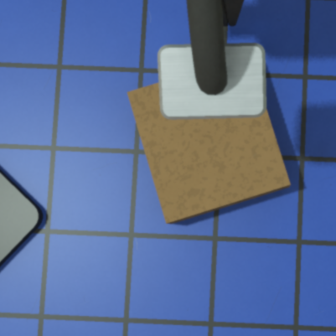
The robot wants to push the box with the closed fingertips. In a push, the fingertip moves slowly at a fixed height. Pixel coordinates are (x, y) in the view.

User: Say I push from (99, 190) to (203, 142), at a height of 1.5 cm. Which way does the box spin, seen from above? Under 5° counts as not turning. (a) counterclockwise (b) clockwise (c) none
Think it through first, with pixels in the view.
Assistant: In the view, it goes mostly right.
The center of mass is at (209, 140).
The push's line passes through the center of mass.
Pushing right, through the center of mass, slides it with almost no turn.
Answer: c
